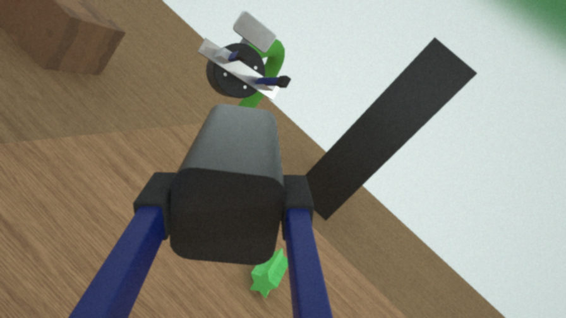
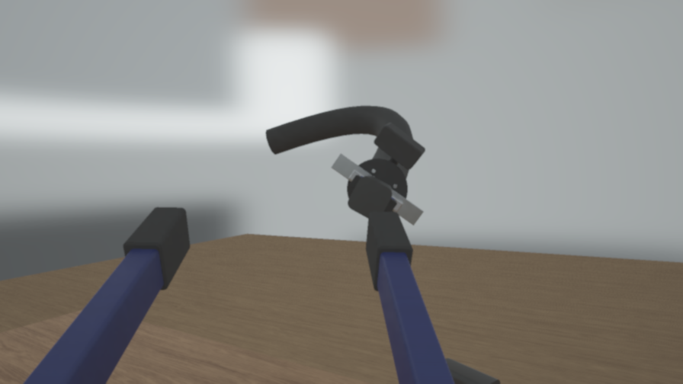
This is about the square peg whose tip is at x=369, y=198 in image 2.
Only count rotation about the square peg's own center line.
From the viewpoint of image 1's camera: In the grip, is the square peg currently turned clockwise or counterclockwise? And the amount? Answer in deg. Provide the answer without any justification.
6.6° clockwise

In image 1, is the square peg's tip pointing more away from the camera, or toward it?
Away

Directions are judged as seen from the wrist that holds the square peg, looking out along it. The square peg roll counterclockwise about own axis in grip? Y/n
No

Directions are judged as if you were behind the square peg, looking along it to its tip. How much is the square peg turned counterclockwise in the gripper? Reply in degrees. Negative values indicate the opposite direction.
-6.6

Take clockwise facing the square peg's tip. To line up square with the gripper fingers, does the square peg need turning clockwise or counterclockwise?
Clockwise
